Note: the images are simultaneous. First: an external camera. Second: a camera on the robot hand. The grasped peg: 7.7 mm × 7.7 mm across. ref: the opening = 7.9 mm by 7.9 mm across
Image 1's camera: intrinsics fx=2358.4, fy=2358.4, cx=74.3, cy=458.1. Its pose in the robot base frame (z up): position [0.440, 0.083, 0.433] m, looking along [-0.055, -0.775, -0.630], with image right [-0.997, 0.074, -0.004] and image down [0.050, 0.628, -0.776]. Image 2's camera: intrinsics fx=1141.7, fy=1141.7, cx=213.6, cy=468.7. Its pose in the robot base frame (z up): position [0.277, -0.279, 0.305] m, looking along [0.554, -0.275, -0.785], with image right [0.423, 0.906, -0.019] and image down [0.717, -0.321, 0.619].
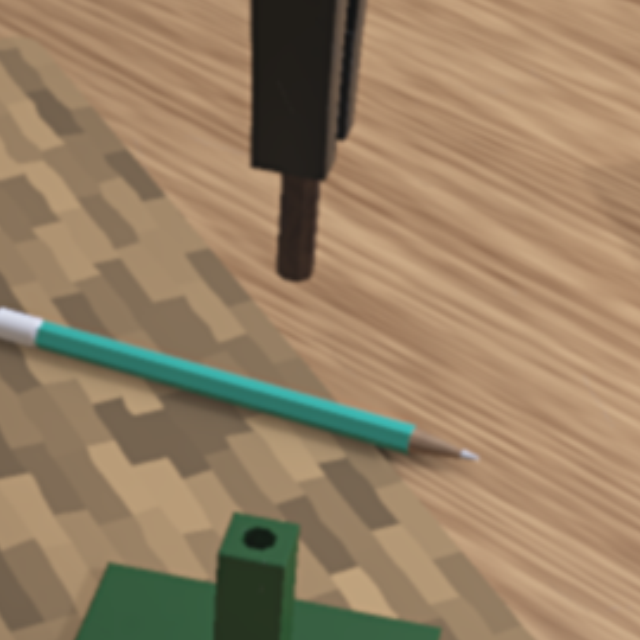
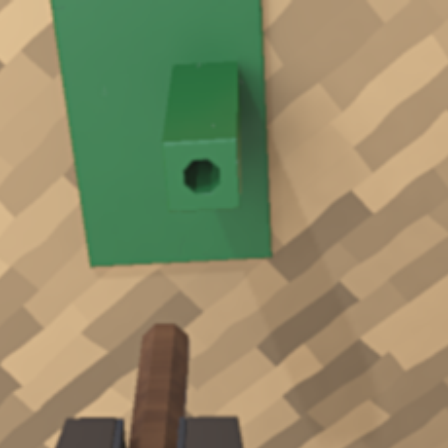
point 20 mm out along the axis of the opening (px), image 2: [199, 218]
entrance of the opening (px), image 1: [258, 538]
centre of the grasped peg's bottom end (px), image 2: [166, 343]
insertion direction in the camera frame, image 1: [0.00, 0.78, 0.63]
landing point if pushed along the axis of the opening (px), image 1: [277, 531]
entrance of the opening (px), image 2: [201, 177]
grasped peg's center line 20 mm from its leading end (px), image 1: [300, 193]
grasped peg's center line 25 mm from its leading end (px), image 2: [157, 433]
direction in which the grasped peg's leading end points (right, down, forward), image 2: [0.02, -0.62, 0.79]
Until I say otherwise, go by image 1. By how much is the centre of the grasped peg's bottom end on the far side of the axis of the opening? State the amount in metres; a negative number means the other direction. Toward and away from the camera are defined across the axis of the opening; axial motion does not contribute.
0.003
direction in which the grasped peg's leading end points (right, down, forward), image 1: [0.00, 0.78, 0.63]
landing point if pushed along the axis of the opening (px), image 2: [184, 161]
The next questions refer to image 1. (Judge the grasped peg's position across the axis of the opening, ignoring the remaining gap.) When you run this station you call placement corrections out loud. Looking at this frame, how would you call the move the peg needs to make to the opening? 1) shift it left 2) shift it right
1
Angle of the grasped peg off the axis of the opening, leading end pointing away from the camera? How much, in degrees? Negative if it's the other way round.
0
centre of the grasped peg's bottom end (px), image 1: [294, 272]
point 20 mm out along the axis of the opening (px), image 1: [262, 472]
